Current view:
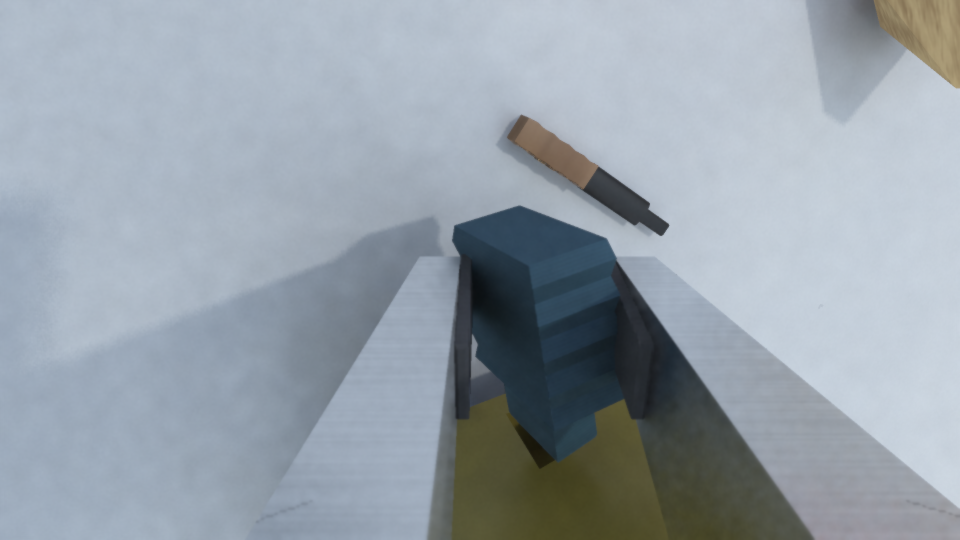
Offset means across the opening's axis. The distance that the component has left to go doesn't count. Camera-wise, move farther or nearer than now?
Farther
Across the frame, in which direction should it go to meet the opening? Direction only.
left
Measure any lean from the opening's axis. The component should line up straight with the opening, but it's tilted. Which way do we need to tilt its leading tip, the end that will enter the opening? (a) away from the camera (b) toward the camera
a
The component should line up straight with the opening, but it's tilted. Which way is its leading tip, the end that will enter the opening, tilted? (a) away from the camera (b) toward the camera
b
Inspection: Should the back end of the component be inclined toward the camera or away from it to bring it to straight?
The back end should be inclined 4° toward the camera.
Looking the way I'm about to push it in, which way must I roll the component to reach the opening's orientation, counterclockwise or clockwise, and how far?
Clockwise, 8°.
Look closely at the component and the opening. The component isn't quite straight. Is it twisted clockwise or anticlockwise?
anticlockwise
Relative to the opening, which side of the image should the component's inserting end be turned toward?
Right
